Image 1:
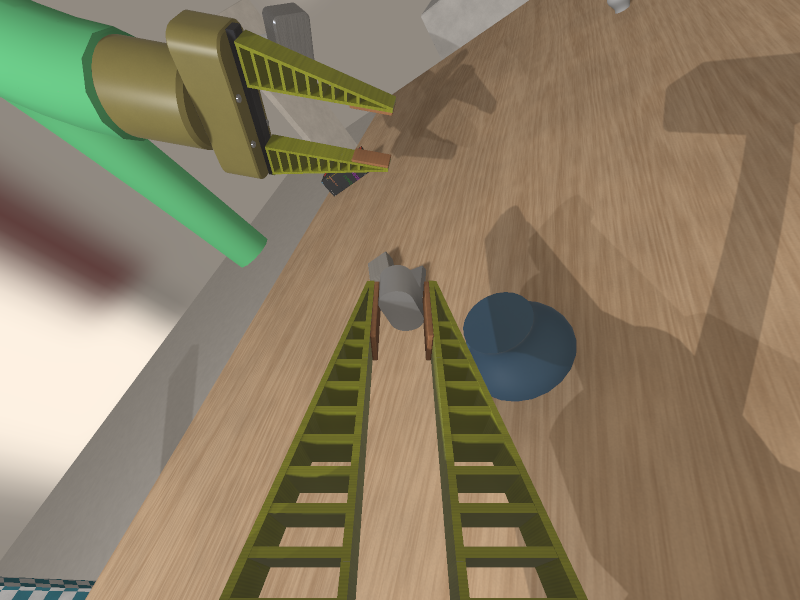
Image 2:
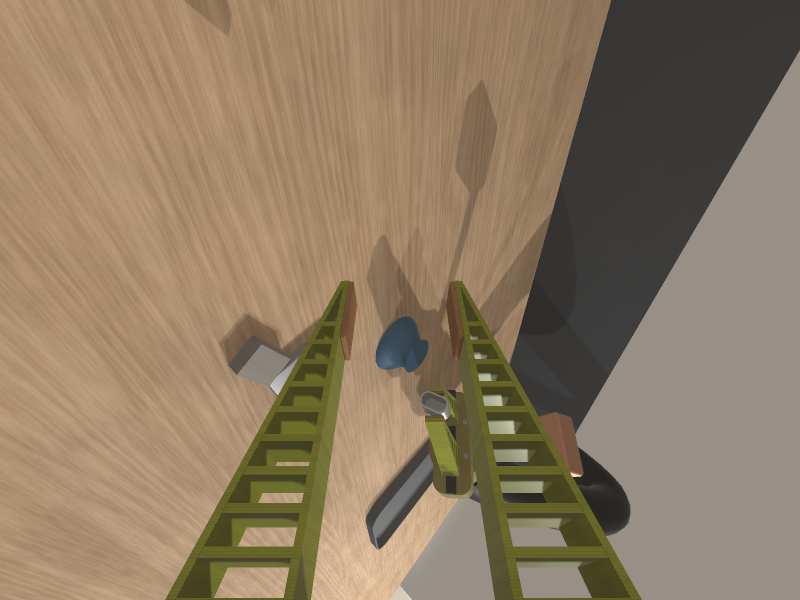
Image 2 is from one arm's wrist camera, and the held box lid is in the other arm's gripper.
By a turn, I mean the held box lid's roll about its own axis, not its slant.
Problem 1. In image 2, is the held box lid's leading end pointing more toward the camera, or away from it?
toward
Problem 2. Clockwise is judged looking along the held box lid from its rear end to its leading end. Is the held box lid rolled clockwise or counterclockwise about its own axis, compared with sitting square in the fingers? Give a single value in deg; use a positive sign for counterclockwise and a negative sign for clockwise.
24
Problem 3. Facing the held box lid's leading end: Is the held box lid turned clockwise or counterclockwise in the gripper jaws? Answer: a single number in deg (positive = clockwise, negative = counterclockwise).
24
